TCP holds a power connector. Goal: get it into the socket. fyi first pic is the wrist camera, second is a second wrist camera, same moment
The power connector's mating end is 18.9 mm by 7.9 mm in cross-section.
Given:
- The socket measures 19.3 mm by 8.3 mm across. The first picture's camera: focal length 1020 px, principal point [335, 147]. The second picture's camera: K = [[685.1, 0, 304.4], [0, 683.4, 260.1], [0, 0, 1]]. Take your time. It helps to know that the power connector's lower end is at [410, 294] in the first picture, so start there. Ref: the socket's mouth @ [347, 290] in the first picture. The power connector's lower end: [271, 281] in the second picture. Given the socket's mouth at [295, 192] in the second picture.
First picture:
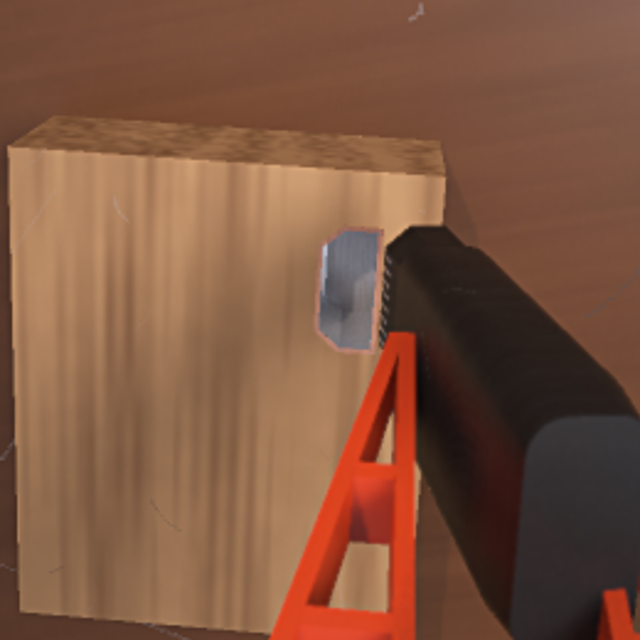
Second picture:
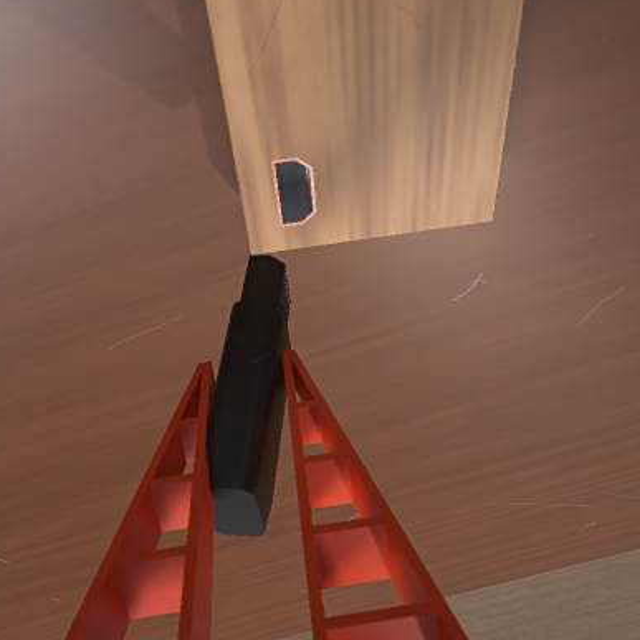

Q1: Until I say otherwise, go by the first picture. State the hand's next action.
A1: Tilt the power connector's rear end 13° left and 3° to the far side, pivoting on its tip. Move the power connector 9 mm left and 9 mm to the far side. Then slide it straight in.
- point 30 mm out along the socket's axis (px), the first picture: [336, 382]
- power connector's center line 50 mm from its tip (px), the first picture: [554, 498]
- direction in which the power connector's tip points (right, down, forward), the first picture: [-0.17, -0.20, 0.97]
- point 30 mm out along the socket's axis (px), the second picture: [310, 274]
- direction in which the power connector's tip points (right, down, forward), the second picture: [0.10, -0.73, 0.68]
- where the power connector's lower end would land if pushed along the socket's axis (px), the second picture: [264, 224]
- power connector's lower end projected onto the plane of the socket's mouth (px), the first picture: [408, 239]
